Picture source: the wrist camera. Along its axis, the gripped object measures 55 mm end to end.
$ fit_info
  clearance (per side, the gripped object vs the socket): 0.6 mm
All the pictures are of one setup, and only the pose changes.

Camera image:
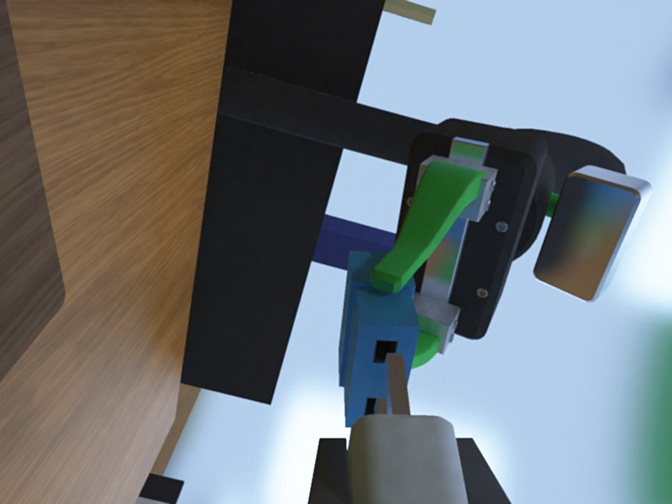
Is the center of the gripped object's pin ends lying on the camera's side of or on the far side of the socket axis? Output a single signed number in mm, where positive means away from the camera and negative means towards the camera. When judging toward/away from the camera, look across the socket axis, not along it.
-8
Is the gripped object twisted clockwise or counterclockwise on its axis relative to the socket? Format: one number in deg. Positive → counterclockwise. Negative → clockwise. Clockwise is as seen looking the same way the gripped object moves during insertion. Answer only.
2
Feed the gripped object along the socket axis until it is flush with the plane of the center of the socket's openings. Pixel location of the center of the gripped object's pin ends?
[384, 359]

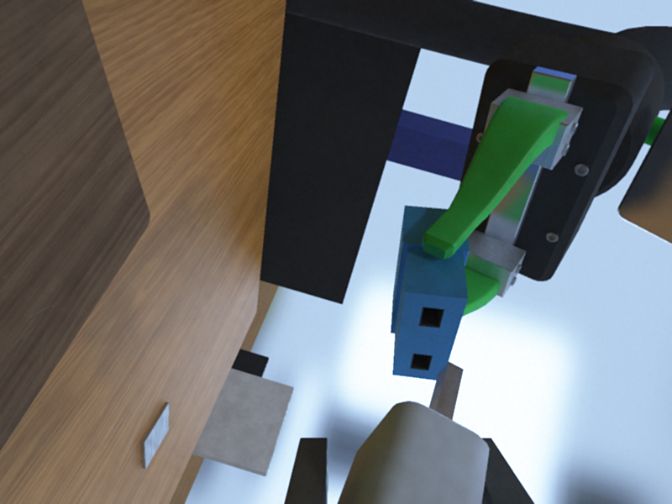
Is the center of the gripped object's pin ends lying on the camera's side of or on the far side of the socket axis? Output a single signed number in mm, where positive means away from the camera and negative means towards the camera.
-3
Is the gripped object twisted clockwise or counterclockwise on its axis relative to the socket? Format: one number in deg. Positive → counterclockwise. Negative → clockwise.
-15
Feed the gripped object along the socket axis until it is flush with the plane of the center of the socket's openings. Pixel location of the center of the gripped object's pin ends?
[431, 335]

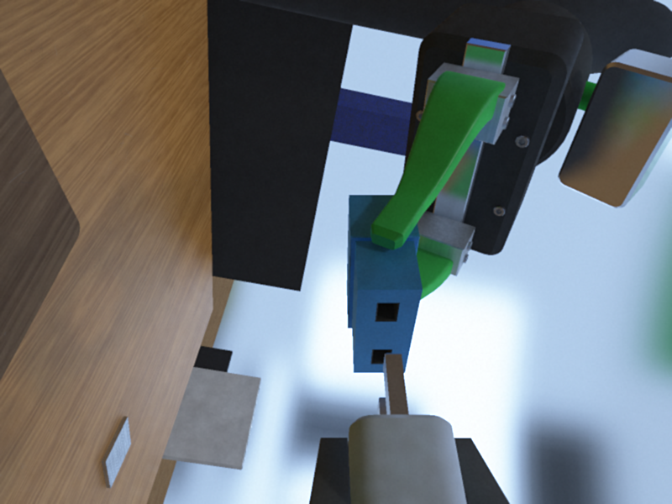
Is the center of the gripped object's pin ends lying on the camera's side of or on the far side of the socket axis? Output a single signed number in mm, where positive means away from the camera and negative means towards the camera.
0
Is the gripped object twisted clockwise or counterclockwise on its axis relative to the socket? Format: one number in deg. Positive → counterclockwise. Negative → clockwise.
0
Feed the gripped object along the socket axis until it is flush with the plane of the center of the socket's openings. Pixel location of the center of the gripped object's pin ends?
[384, 336]
